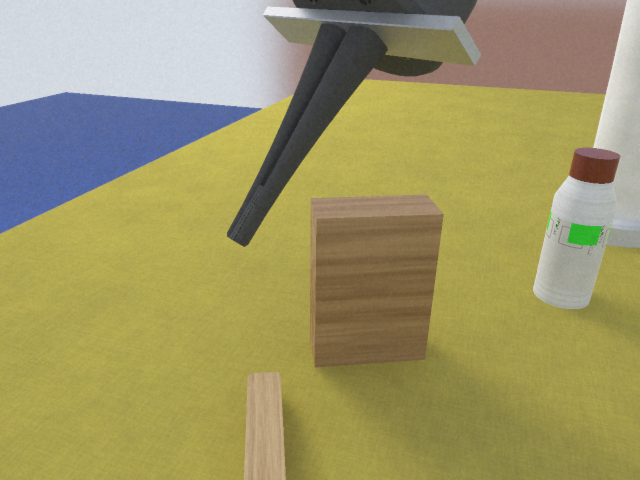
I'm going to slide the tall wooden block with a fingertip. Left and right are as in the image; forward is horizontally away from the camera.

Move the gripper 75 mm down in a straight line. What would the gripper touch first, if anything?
The tall wooden block
